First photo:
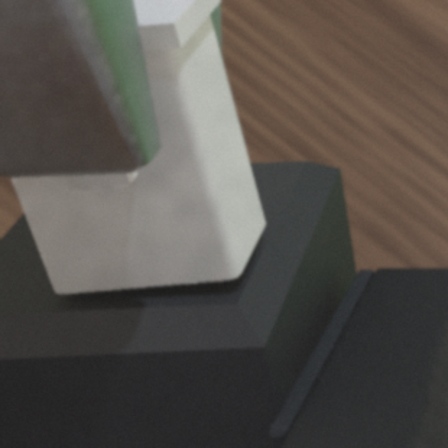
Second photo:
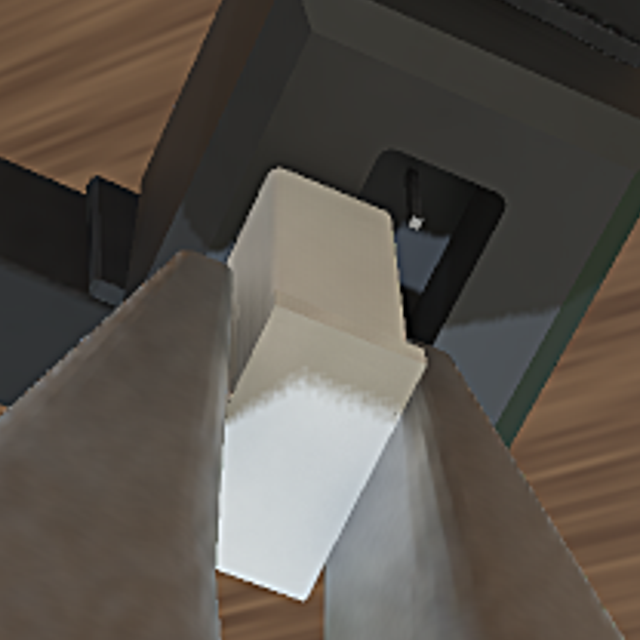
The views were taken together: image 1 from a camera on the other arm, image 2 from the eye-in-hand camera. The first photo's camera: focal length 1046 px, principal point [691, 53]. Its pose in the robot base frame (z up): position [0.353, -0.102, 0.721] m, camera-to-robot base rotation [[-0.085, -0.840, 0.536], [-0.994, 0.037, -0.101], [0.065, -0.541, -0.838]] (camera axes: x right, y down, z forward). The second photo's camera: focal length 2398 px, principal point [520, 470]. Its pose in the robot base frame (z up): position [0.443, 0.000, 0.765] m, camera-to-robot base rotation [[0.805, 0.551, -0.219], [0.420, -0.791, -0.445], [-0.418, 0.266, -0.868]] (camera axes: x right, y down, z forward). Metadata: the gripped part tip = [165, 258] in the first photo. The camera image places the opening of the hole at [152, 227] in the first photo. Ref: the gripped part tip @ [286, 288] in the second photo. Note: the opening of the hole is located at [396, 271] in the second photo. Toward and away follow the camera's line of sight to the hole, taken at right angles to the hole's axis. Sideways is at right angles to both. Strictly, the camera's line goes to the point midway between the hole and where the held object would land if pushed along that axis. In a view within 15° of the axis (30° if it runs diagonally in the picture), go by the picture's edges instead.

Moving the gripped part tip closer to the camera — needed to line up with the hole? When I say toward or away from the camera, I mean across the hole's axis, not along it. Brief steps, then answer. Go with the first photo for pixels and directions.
The first photo: tip at [165, 258], hole at [152, 227]
The second photo: tip at [286, 288], hole at [396, 271]
Let g be the gap along the axis, d the offset away from the first photo's camera, and s the offset to the right in the first photo
s ≈ 0.4 mm
In the first photo it looks -2.8 mm out along the axis: 0.86 g + 0.51 d = -2.8
In the second photo it looks -7.1 mm across the axis (right is positive): 1.0 d - 0.03 s = -7.1
Solving: g = 0.9 mm, d = -7.1 mm
So: no
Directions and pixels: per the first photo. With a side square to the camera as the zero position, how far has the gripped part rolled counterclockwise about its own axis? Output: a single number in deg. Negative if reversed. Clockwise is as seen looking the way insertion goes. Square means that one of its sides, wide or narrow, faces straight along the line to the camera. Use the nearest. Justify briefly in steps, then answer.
Across its tip, its midline runs from [75, 265] to [254, 250]
Square to the camera, that would run from [67, 291] to [256, 227]
So it's rolled about 28° clockwise
So: -28
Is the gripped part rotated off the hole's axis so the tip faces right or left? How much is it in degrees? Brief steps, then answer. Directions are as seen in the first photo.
Tip at [165, 258]
10 mm back along its center line: [133, 157]
If it were straight, that would be at [140, 157]
The difference has a component of 6.9 px left
At about 13.95 px/mm, that's 6.9 / 13.95 = 0.5 mm
Its back end leans asin(0.5 / 10) = 3° that way, so its tip points right
So: right, 3 deg
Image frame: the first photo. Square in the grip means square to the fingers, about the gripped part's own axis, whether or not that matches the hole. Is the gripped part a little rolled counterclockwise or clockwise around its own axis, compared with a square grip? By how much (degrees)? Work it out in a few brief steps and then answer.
Across its tip, its midline runs from [75, 265] to [254, 250]
Square in the fingers, that would run from [75, 265] to [254, 250]
So it's rolled about 0°
So: 0 deg
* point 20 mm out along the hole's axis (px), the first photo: [101, 26]
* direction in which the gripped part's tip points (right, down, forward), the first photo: [0.05, 0.90, 0.43]
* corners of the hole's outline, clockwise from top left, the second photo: [383, 144], [511, 198], [408, 391], [284, 342]
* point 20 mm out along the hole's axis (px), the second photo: [406, 426]
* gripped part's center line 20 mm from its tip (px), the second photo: [290, 430]
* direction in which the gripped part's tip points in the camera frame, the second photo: [-0.09, -0.47, 0.88]
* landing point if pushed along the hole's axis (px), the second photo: [287, 281]
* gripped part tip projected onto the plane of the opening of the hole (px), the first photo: [167, 267]
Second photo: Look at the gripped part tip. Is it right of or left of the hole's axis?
left
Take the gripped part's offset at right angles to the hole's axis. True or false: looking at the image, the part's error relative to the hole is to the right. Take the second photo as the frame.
False
